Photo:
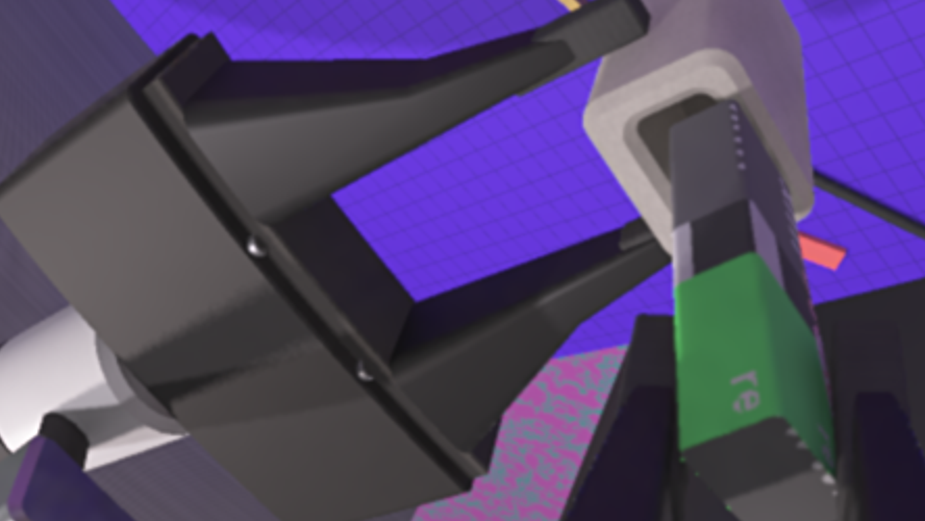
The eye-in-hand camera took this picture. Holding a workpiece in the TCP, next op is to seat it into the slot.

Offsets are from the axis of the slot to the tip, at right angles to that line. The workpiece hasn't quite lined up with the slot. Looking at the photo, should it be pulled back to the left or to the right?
It should be pulled back to the left.

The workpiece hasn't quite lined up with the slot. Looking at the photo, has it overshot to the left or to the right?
It has overshot to the right.

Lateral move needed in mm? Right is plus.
-4.1 mm

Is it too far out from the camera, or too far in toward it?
Too far in toward the camera, 2.5 mm.

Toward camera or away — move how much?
2.5 mm away from the camera.

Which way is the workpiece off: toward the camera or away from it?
Toward the camera, 2.5 mm.

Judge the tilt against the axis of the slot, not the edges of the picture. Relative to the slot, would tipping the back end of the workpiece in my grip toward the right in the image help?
No

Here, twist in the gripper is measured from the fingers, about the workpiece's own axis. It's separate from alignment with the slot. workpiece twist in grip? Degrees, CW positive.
-27°

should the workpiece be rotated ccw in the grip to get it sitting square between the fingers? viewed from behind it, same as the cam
no
